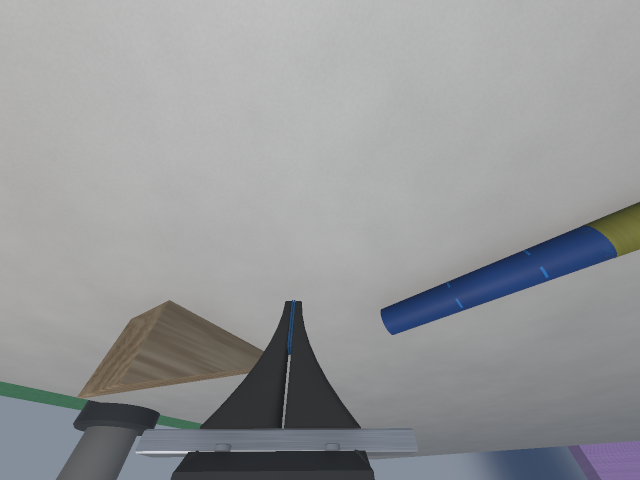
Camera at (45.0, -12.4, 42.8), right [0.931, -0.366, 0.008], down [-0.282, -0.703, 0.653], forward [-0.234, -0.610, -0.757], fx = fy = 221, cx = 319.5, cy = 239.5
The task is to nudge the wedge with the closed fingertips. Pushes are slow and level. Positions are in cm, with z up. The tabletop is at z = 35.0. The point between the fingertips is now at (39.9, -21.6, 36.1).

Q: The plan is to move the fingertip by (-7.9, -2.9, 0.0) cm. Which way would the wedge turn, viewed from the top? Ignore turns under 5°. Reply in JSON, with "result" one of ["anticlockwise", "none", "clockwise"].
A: {"result": "clockwise"}
